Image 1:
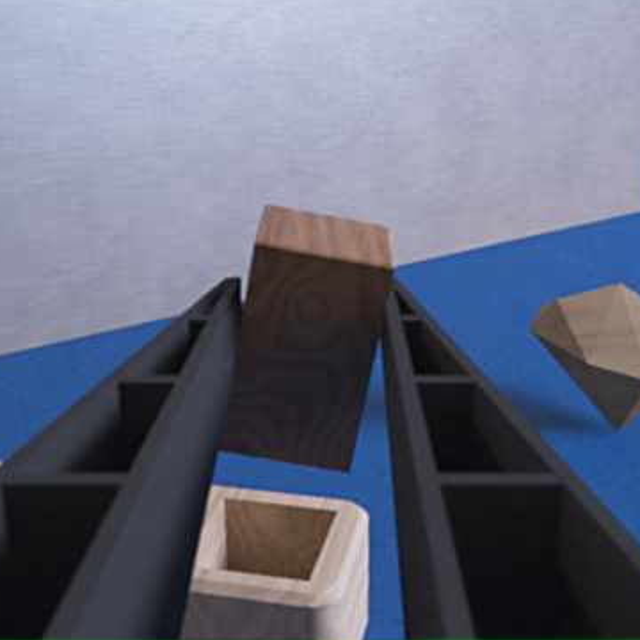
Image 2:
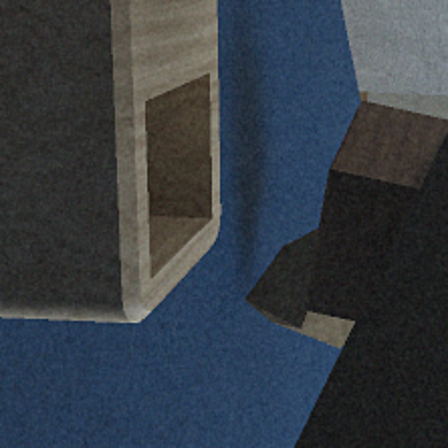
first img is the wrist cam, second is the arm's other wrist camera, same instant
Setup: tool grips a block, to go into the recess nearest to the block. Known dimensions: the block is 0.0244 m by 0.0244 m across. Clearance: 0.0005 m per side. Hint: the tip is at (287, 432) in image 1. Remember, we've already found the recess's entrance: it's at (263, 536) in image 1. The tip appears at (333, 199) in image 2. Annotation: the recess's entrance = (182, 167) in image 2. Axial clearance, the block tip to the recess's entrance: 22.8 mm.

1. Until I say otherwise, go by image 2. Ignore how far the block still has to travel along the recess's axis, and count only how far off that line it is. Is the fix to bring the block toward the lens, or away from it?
Toward the lens, 3.7 mm.

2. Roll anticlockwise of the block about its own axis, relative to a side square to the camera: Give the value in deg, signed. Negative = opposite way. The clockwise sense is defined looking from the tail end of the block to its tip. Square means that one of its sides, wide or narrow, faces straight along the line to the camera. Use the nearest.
32

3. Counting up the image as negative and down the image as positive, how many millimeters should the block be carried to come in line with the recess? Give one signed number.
-4.0 mm

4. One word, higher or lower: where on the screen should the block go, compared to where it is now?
higher

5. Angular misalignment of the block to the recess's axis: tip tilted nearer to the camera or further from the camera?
nearer

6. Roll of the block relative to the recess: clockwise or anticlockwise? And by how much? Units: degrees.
anticlockwise, 12 deg

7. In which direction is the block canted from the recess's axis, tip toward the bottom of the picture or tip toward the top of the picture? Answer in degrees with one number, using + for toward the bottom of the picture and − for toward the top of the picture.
-10
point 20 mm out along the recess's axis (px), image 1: (260, 448)
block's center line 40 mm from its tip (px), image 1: (324, 241)
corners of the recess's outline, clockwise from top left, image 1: (223, 497), (338, 510), (309, 581), (181, 565)
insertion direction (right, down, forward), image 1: [0.00, 0.95, 0.32]
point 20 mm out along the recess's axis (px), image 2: (312, 172)
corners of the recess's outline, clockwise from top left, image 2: (144, 101), (209, 72), (212, 218), (150, 279)
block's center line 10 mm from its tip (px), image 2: (395, 213)
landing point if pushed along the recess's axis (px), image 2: (189, 193)
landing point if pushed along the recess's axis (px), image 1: (289, 533)

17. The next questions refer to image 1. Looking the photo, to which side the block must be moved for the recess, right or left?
Left

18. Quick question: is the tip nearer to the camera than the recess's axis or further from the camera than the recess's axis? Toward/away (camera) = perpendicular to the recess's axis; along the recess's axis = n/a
further
